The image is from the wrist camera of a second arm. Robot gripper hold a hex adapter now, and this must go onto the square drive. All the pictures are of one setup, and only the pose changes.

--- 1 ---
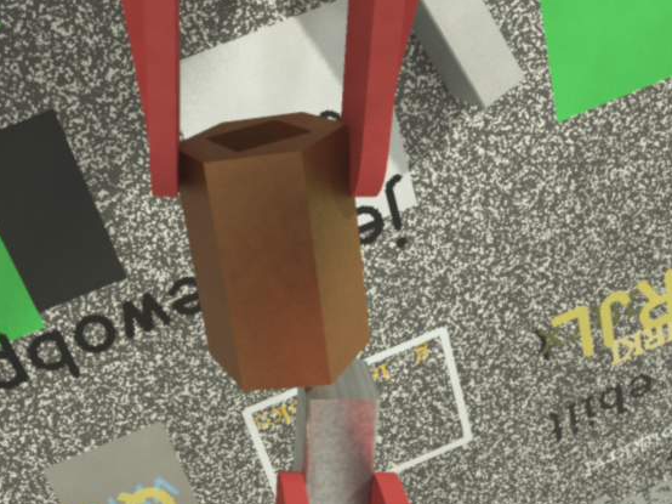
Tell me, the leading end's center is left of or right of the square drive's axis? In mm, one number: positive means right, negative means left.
-8.9
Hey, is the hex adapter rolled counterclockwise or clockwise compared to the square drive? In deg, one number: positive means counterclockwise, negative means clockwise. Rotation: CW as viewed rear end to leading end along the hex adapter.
23
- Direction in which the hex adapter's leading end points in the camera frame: [0.16, 0.93, 0.32]

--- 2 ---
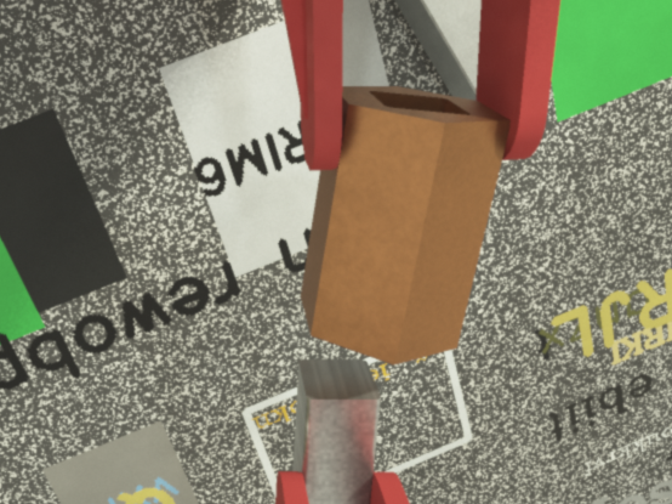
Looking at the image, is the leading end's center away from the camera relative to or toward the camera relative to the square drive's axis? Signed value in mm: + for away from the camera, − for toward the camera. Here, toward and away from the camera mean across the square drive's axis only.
2.2
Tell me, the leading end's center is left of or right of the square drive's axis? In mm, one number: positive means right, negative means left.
5.5
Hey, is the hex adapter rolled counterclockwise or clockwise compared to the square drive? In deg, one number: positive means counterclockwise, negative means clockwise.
0
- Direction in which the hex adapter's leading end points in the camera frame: [-0.10, 0.94, 0.33]

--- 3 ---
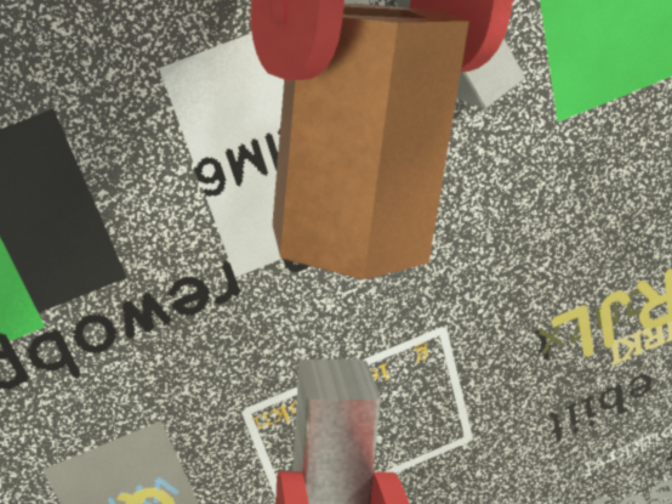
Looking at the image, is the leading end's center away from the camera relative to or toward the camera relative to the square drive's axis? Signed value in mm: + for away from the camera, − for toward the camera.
4.0
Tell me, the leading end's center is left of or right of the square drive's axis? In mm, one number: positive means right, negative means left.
-0.3
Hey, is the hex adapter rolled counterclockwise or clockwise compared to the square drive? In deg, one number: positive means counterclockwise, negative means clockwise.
1
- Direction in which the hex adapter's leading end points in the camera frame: [-0.05, 0.94, 0.35]

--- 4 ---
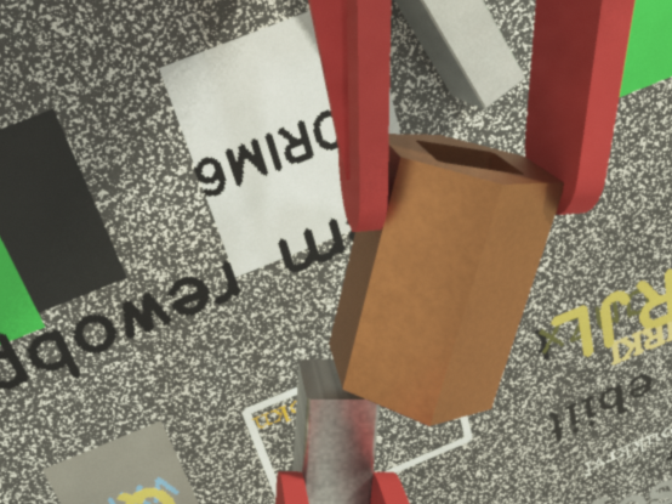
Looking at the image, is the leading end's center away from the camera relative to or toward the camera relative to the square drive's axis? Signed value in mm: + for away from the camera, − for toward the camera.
-2.7
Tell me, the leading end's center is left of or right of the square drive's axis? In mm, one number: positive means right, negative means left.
11.3
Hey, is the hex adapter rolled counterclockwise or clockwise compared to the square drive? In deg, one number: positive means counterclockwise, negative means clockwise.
0
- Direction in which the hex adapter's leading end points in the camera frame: [-0.16, 0.93, 0.32]

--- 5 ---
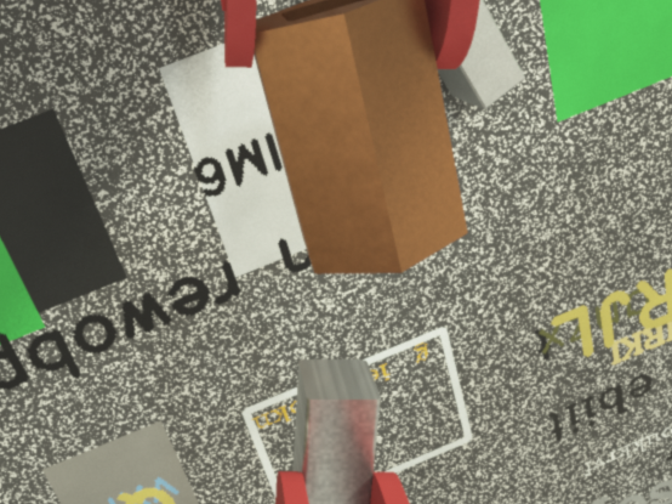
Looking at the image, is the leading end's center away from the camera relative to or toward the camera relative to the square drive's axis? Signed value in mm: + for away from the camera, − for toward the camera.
1.2
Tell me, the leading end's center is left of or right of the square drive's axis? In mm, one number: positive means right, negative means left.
5.2
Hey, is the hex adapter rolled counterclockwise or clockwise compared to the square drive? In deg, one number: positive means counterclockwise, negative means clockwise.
0
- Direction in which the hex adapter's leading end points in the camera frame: [0.28, 0.90, 0.32]
